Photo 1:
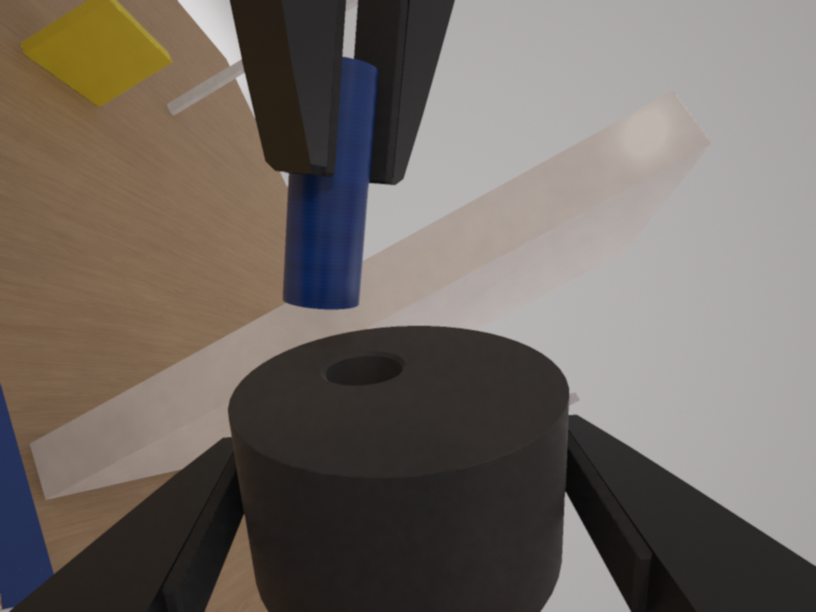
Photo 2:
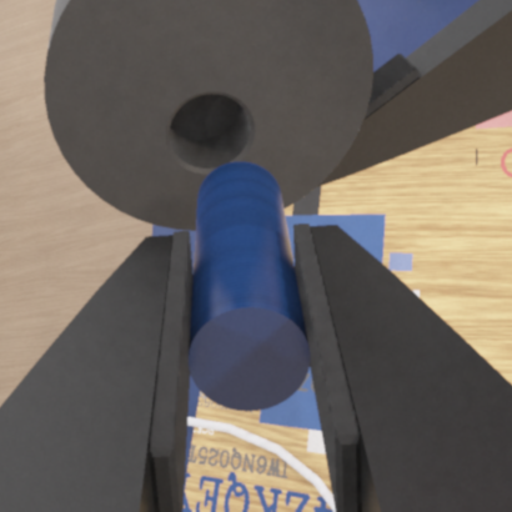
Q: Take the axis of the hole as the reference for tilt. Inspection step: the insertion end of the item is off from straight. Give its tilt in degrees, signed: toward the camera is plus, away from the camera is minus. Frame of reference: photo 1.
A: 4°
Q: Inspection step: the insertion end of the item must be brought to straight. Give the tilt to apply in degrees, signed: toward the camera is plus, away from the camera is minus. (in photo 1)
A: -4°
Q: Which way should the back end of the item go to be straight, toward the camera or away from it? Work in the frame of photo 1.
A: Toward the camera, by 4°.
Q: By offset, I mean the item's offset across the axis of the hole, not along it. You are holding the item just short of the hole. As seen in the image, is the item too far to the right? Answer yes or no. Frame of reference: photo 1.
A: No
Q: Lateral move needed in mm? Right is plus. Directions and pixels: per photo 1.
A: 6 mm
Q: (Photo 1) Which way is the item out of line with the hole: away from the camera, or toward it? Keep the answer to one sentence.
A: It is out of line away from the camera.
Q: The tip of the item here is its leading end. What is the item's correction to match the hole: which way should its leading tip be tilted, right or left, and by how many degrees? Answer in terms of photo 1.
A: Right, 9 degrees
